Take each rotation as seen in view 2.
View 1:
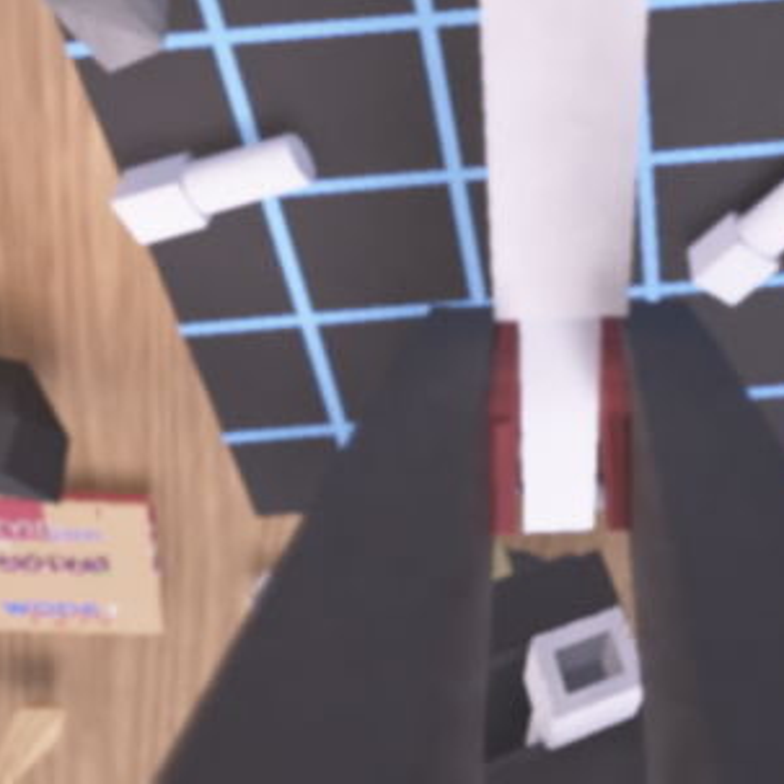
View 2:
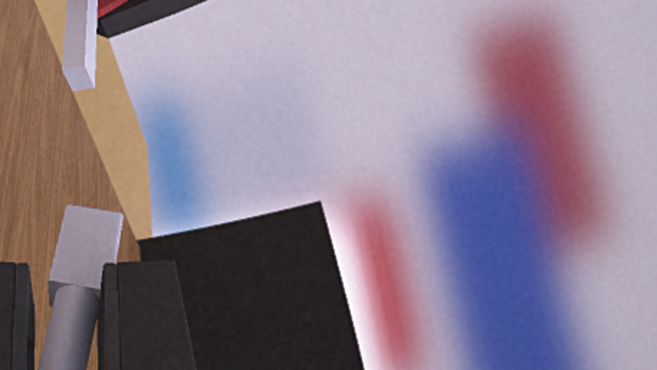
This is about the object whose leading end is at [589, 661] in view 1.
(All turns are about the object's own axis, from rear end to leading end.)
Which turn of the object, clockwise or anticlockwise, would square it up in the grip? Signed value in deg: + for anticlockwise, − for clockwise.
0
